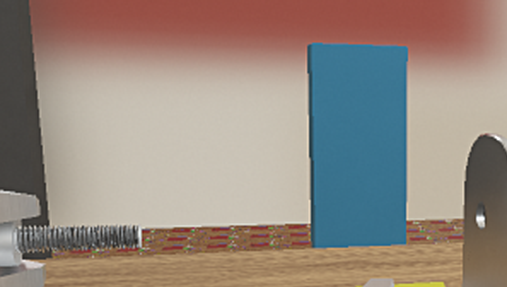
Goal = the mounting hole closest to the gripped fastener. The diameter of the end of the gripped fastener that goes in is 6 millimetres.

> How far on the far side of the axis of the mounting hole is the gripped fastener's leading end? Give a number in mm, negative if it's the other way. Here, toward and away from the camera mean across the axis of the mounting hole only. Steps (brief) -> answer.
Tip at (141, 236), mounting hole at (481, 215)
Gap along the axis ≈ 81.9 mm
Pushed straight in, it lands at (475, 221)
Its miss has a component of 5.4 px further from the camera
Scale that way ≈ 1.24 px/mm
Offset = 5.4 / 1.24 = 4.4 mm
So: 4.4

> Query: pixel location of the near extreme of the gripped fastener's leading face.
(140, 236)

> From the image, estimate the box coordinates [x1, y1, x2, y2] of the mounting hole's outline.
[476, 201, 485, 229]

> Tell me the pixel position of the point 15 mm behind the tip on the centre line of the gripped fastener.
(67, 238)

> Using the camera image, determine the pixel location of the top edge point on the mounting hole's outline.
(480, 201)

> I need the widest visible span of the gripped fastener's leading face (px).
25

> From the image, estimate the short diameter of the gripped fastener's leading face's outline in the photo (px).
2

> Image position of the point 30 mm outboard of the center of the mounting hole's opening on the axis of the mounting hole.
(367, 220)

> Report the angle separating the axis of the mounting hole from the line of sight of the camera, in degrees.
71
